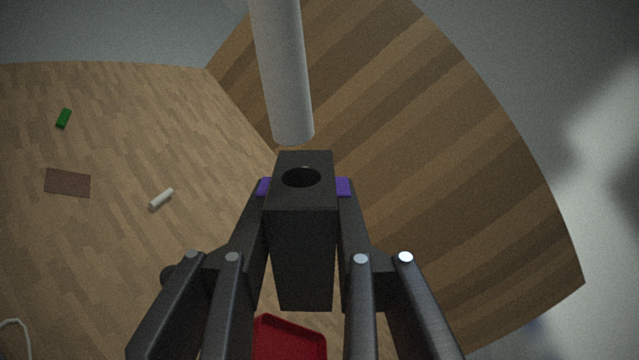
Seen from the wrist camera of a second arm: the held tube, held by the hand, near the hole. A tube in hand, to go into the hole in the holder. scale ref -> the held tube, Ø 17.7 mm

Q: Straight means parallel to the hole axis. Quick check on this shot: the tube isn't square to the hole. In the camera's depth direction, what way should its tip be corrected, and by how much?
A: Toward the camera, 7.5°

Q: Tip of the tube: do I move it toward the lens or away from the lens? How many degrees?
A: Toward the lens, 7.5°

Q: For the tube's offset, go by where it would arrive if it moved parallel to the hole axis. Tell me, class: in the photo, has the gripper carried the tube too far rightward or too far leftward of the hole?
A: It has carried it too far leftward.

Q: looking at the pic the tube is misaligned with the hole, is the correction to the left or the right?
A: to the right
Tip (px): (294, 136)
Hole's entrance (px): (300, 176)
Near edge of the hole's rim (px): (301, 187)
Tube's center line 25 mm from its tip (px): (285, 80)
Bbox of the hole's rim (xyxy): [280, 166, 320, 187]
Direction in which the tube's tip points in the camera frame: [0.09, 0.77, 0.63]
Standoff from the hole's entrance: 20.1 mm
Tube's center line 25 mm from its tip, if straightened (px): (291, 77)
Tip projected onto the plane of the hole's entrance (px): (295, 176)
